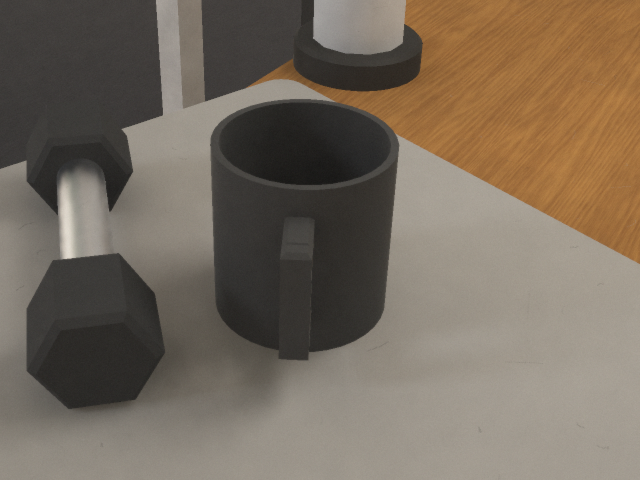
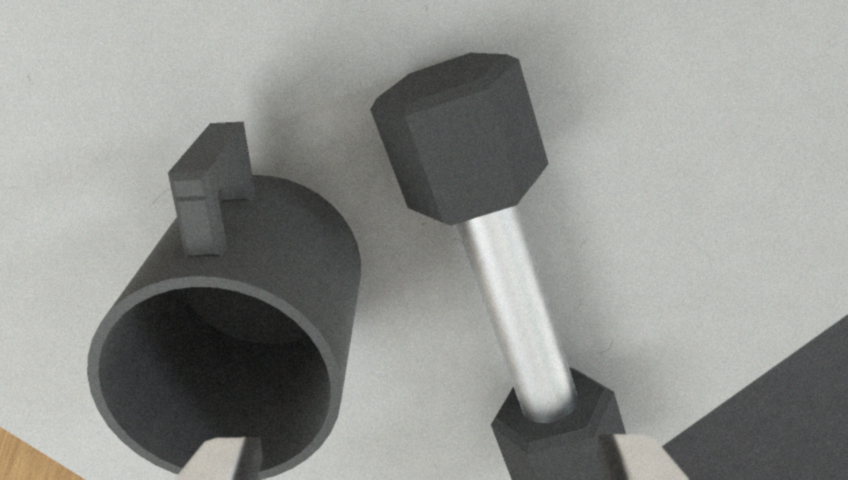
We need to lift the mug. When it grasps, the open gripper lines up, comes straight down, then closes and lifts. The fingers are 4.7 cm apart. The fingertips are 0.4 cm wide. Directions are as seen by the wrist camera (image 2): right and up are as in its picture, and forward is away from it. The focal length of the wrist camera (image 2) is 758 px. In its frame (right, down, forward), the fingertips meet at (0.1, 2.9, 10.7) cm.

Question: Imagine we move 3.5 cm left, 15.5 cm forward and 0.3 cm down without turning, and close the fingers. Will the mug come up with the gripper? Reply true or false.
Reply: true

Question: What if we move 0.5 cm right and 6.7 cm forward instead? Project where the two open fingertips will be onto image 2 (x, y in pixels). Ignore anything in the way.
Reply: (344, 367) and (550, 365)
